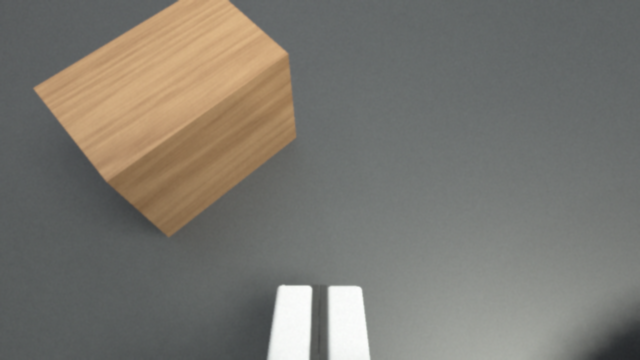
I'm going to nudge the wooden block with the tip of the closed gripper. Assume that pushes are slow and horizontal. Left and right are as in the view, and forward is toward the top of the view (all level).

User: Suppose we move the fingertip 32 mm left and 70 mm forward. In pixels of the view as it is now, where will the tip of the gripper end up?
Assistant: [223, 93]

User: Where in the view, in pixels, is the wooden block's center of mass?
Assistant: [187, 117]

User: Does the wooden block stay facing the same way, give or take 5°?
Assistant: No.
